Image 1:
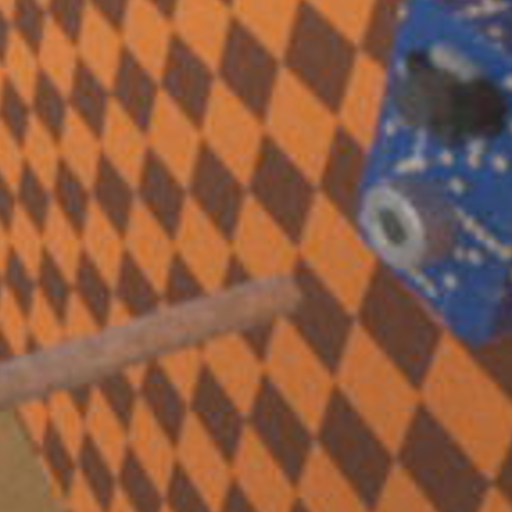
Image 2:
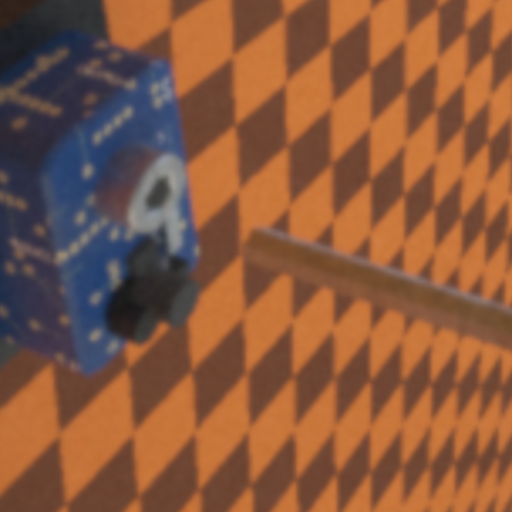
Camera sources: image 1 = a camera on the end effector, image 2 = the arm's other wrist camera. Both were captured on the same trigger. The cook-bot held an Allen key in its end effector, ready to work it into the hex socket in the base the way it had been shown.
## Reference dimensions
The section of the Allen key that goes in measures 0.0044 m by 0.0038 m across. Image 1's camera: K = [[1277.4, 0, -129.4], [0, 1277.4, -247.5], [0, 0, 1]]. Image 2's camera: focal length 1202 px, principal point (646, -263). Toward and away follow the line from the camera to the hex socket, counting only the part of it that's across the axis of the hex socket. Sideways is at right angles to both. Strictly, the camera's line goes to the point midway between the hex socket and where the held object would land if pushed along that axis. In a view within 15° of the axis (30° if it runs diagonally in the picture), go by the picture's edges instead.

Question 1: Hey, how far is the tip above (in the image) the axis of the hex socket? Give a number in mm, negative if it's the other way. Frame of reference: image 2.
-1
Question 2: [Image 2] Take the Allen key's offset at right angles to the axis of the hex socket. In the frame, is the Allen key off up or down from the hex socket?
down
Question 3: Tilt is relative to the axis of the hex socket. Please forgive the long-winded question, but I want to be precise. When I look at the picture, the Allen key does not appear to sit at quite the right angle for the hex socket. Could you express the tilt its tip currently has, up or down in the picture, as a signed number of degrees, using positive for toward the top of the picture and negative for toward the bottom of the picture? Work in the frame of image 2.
-2°
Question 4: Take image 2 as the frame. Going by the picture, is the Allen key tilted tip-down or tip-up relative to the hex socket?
tip-down
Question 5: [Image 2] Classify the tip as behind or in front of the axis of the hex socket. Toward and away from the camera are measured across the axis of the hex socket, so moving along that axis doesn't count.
In front
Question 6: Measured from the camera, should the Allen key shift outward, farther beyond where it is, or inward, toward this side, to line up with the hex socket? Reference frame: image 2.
Outward
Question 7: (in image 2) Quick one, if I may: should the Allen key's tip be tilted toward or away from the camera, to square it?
Toward
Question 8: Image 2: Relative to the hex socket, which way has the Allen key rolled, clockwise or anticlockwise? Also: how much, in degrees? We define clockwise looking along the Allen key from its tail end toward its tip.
9 deg clockwise
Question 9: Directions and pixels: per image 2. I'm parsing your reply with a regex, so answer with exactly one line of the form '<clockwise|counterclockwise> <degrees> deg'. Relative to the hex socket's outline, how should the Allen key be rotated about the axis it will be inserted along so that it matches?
counterclockwise 9 deg
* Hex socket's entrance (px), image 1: (390, 228)
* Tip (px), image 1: (290, 290)
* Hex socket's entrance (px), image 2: (160, 194)
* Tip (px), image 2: (251, 242)
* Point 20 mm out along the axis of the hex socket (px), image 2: (289, 242)
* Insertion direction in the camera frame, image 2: [-0.93, -0.18, 0.32]
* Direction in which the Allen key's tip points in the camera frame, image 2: [-0.93, -0.14, 0.33]
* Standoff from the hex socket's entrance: 17 mm
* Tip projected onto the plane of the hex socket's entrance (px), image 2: (141, 201)
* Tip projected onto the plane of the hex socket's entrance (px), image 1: (405, 256)
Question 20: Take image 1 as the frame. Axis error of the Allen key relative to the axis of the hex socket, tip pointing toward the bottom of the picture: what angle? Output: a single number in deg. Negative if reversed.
-1
